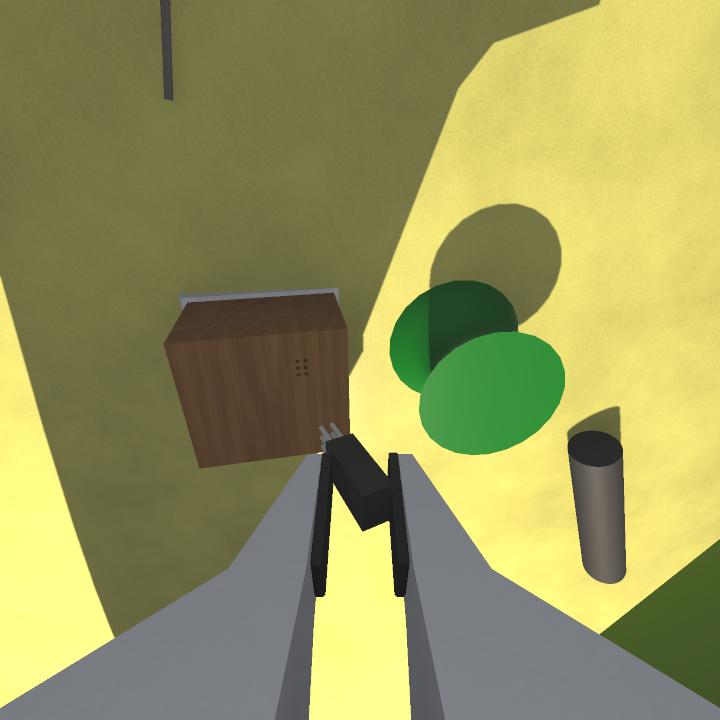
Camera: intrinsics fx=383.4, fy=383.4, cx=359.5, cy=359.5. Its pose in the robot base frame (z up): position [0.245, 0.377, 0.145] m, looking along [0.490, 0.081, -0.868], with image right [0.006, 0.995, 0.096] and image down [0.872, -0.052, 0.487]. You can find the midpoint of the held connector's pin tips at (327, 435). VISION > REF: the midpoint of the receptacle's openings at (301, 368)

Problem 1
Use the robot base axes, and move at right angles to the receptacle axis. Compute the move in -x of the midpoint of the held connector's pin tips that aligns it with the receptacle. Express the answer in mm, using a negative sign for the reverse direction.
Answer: -6.0

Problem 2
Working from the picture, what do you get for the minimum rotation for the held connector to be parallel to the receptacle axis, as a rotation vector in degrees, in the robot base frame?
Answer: [15, 5, 0]

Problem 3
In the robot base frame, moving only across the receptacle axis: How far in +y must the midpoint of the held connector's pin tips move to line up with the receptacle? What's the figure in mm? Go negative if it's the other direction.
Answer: -3.9

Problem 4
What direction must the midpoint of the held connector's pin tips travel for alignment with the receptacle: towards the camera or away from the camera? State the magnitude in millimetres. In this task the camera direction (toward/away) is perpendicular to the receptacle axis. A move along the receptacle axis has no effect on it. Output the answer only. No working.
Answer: 5.8 mm away

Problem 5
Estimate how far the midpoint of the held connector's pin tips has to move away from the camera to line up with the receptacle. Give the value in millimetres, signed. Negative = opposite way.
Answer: +5.8

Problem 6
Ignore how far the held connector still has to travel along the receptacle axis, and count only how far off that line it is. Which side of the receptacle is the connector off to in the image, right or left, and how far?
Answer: Right, 4.2 mm

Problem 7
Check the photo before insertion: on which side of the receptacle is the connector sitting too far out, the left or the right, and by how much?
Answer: The right, 4.2 mm

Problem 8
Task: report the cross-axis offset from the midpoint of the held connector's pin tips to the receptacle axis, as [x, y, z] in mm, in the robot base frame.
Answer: [6.0, -3.9, 0.3]

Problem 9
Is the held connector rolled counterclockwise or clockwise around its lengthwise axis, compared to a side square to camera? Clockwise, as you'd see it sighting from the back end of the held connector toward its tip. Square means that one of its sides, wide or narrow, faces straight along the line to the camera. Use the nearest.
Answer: clockwise

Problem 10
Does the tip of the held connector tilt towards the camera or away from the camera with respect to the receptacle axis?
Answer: away

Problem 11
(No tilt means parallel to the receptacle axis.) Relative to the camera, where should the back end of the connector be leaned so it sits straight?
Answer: Away from the camera

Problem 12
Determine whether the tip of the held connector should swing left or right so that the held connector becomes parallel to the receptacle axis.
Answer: right

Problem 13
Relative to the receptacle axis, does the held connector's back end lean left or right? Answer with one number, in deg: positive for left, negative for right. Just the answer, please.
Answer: -15

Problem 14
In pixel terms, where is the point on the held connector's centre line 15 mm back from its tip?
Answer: (355, 475)

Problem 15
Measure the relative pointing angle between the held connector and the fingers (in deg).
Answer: 27

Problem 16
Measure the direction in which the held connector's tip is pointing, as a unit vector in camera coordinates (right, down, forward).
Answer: [-0.43, -0.36, 0.83]

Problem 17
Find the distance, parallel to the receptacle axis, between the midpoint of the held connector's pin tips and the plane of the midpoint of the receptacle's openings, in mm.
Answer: 41.8 mm

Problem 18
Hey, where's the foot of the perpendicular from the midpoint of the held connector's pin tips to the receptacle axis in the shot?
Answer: (311, 457)

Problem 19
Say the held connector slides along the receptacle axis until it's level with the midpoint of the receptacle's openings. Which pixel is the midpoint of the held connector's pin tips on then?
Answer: (312, 350)
